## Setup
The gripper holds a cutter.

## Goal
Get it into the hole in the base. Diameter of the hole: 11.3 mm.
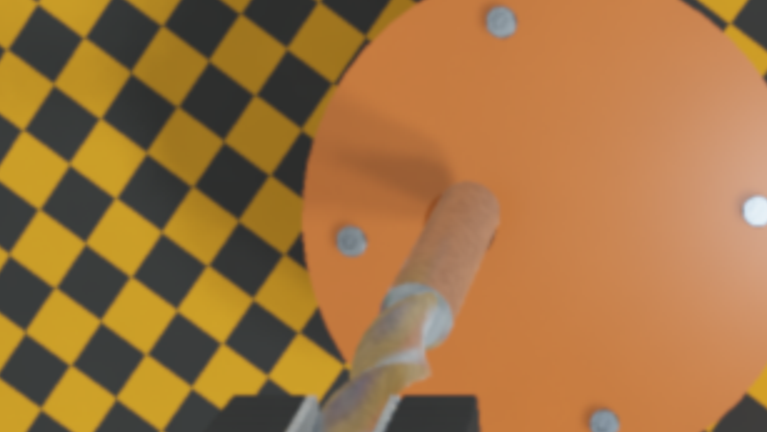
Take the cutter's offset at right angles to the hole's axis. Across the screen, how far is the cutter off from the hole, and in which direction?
3 mm to the right
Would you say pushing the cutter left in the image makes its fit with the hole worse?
No
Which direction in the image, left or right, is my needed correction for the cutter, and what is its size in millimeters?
Left, 3 mm
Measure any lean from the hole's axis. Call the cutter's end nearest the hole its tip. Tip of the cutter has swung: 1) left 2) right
1
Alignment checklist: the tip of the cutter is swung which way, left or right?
left
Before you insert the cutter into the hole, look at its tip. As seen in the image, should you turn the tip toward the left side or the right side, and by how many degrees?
The right side, 2 degrees
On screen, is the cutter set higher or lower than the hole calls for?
higher
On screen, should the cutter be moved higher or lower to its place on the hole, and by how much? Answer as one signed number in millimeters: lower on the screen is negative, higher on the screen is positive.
-3 mm
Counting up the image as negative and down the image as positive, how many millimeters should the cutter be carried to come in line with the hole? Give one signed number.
+3 mm
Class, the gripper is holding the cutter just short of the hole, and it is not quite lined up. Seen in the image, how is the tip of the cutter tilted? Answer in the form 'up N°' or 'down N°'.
up 17°
